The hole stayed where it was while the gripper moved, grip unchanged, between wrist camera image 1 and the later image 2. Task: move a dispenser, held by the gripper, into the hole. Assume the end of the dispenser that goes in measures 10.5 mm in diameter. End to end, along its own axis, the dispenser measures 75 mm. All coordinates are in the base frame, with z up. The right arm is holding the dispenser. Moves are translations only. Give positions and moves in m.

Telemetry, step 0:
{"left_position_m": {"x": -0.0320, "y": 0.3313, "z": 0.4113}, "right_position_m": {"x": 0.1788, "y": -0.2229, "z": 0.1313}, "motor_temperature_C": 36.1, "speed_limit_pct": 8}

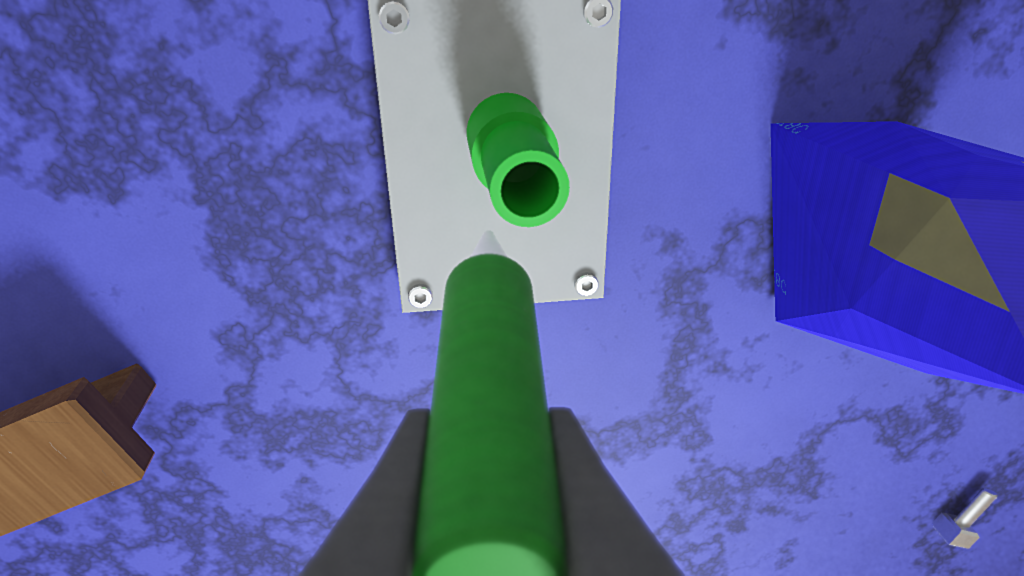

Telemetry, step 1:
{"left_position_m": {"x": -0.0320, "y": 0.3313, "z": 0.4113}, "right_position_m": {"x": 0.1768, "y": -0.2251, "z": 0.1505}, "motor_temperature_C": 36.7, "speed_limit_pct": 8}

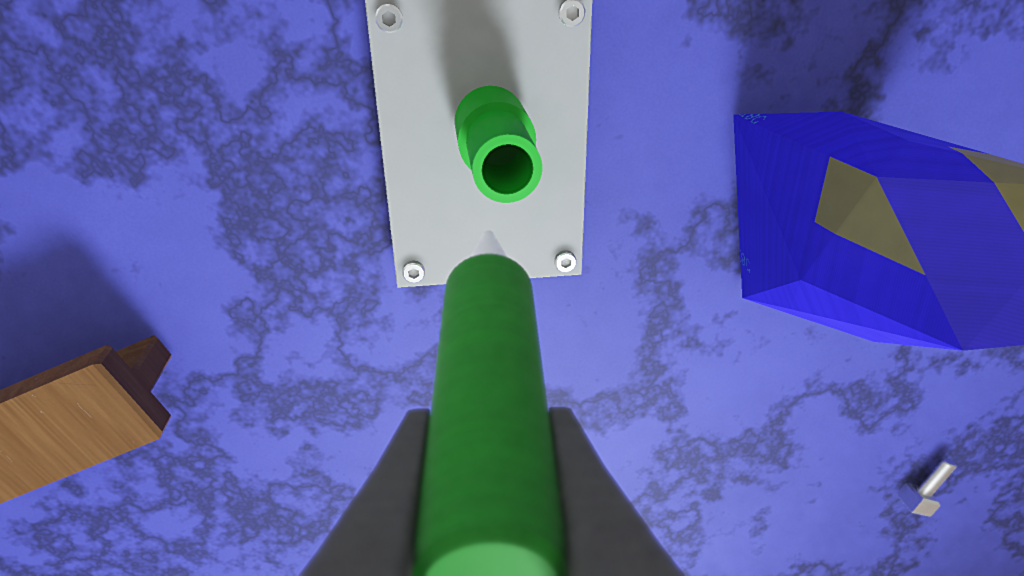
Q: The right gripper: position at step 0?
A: {"x": 0.1788, "y": -0.2229, "z": 0.1313}

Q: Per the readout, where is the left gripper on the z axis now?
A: 0.4113
